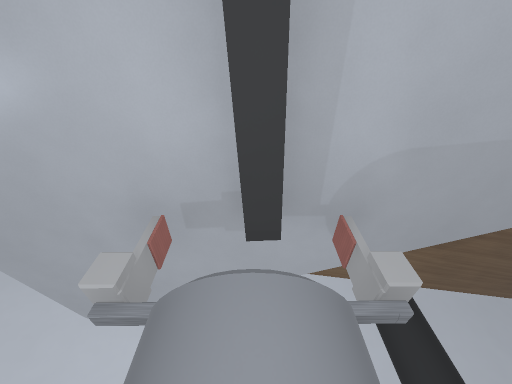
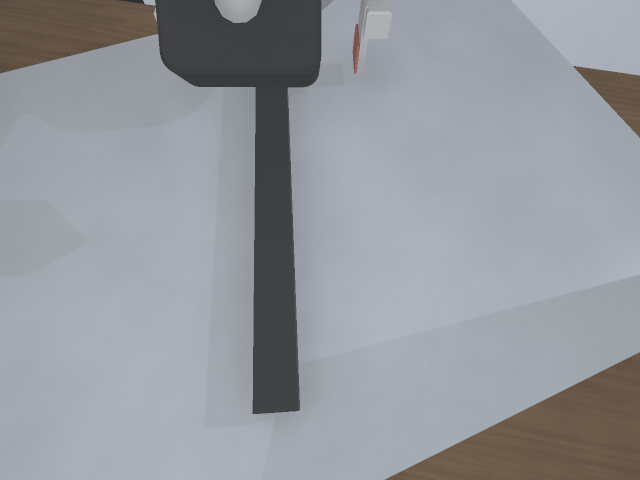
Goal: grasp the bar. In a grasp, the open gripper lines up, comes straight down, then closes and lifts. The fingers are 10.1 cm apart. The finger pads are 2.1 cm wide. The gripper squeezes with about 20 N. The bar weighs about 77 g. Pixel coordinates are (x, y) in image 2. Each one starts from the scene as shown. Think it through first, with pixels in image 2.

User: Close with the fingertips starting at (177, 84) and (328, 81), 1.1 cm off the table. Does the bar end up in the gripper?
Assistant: Way in: clear.
The fingers overlap it by 0.9 cm from their tips.
Width at the pads: 2.1 cm
Once gripped, the pads press on it head-on.
Weight: about 77 g
Center of mass: (274, 200), 9.1 cm horizontally from the middle of where it's gripped
The pads can hold that.
Answer: Yes

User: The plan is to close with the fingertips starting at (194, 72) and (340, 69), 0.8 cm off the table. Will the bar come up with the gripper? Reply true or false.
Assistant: Way in: clear.
The fingers overlap it by 1.2 cm from their tips.
Width at the pads: 1.9 cm
Once gripped, the pads press on it head-on.
Weight: about 77 g
Center of mass: (274, 200), 10.4 cm horizontally from the middle of where it's gripped
The pads can hold that.
Answer: true

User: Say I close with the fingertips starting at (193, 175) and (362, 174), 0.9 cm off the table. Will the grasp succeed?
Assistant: Way in: clear.
The fingers overlap it by 1.0 cm from their tips.
Width at the pads: 1.9 cm
Once gripped, the pads press on it head-on.
Weight: about 77 g
Center of mass: (274, 200), 1.8 cm horizontally from the middle of where it's gripped
The pads can hold that.
Answer: Yes.

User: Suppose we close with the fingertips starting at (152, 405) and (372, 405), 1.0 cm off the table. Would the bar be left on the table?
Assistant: Way in: clear.
The fingers overlap it by 1.0 cm from their tips.
Width at the pads: 1.9 cm
Once gripped, the pads press on it head-on.
Weight: about 77 g
Center of mass: (274, 200), 10.6 cm horizontally from the middle of where it's gripped
The pads can hold that.
Answer: No

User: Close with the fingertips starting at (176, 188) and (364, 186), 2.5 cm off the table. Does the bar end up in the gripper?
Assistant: Way in: clear.
Between the pads: nothing. They close 0.5 cm short of it.
Answer: No.

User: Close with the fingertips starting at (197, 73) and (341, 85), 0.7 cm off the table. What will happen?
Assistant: Way in: clear.
The fingers overlap it by 1.3 cm from their tips.
Width at the pads: 2.3 cm
Once gripped, the pads press on it head-on.
Weight: about 77 g
Center of mass: (274, 200), 9.8 cm horizontally from the middle of where it's gripped
The pads can hold that.
Answer: It's held firmly, and lifts cleanly.

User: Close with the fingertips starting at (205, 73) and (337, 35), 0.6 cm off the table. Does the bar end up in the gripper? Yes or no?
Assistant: Way in: clear.
The fingers overlap it by 1.4 cm from their tips.
They only catch its edge, so the first finger pushes it aside.
Answer: No

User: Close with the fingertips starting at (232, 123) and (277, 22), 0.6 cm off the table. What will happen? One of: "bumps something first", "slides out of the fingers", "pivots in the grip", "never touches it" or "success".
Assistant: Way in: clear.
The fingers overlap it by 1.4 cm from their tips.
They meet a corner or a slope.
That's too steep for friction to hold.
Answer: slides out of the fingers
